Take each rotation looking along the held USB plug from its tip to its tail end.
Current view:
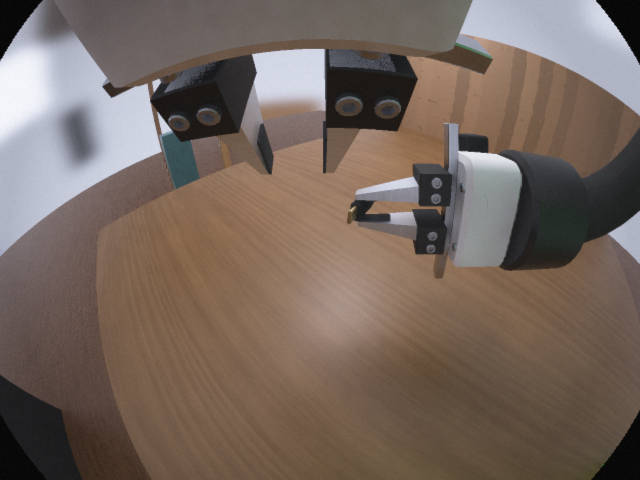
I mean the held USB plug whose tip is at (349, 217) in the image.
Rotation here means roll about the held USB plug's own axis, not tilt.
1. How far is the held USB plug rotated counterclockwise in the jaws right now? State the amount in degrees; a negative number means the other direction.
-13
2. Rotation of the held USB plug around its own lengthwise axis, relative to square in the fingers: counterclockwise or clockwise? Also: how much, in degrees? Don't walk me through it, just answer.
Clockwise, 13 degrees
